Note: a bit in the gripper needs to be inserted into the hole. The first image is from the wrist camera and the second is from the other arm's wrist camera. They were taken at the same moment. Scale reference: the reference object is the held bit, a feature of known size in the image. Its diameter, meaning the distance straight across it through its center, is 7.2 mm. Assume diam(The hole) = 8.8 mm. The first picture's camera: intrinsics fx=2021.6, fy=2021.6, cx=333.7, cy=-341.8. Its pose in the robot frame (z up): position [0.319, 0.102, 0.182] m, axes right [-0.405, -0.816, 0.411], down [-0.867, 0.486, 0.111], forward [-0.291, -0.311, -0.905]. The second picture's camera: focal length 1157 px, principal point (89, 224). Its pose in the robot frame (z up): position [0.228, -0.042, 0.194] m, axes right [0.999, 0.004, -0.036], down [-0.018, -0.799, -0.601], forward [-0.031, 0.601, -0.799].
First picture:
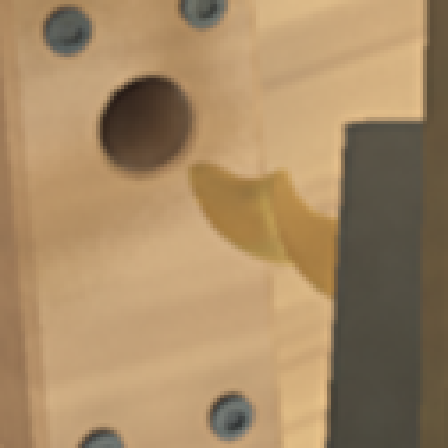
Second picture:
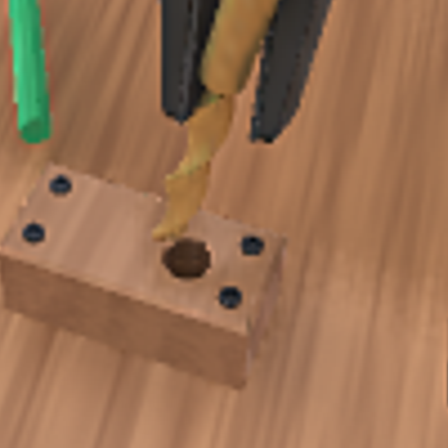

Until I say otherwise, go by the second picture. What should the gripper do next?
Tilt the bit's rear end 10° left and 4° away from the camera, pivoting on its leading end. Move the bit 3.5 mm right and 1.8 mm away from the camera. Then push it straight in.
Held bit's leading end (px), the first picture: (222, 189)
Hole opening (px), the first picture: (147, 125)
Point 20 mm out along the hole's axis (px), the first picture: (231, 207)
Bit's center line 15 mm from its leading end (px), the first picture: (292, 223)
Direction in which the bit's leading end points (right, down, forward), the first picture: [-0.40, 0.07, 0.91]
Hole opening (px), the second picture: (188, 257)
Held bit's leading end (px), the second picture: (169, 231)
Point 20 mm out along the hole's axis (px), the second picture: (191, 189)
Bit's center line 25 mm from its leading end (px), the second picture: (198, 148)
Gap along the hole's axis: 10.3 mm
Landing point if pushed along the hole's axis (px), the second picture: (168, 265)
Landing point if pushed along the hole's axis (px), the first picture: (180, 148)

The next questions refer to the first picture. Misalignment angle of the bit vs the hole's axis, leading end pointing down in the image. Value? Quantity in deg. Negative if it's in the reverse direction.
10

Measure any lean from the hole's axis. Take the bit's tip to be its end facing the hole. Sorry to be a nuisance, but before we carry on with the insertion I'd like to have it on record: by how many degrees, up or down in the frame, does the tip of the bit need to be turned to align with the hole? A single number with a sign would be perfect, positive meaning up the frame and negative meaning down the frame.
+10°

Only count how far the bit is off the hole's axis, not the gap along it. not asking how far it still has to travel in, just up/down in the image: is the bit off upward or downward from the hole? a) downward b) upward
a

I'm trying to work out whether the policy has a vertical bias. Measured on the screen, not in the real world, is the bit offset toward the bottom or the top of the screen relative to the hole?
Bottom
